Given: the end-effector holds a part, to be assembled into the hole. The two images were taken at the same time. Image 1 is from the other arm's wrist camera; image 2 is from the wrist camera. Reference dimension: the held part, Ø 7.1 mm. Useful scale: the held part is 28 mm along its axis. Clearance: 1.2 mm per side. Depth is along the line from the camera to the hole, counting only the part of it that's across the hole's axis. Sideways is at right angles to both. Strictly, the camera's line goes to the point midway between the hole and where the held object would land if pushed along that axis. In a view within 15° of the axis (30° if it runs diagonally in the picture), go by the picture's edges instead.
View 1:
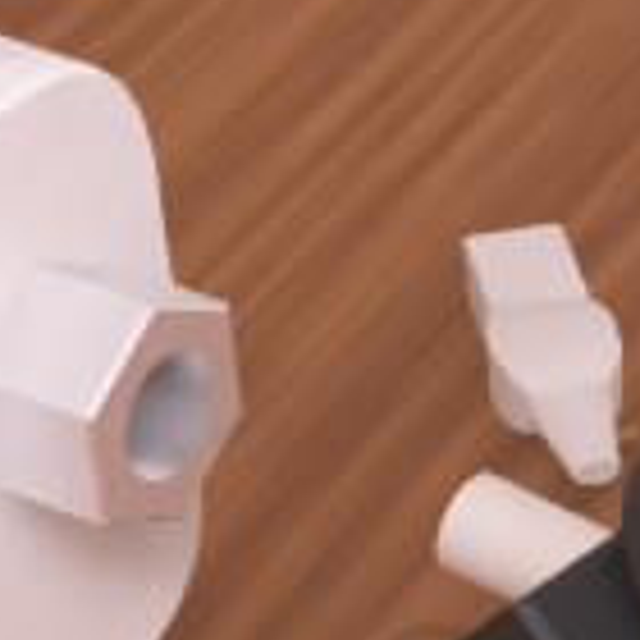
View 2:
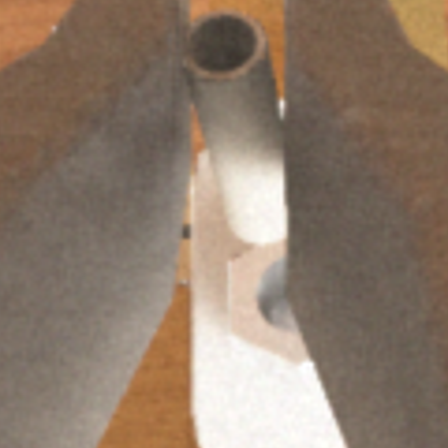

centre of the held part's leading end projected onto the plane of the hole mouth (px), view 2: [297, 294]
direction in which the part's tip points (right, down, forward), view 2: [0.10, 0.61, 0.78]
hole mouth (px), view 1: [169, 415]
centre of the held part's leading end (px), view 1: [469, 521]
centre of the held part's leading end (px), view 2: [262, 210]
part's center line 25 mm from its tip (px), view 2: [228, 66]
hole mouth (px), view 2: [298, 292]
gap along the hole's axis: 24.9 mm
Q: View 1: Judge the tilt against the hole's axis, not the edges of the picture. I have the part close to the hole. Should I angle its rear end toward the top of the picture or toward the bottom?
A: Top
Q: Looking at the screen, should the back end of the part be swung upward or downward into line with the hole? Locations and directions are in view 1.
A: upward
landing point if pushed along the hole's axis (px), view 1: [169, 412]
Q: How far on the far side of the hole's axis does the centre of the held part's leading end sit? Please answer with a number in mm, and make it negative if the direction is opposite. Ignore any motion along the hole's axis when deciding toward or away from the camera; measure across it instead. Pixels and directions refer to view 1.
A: -0.1
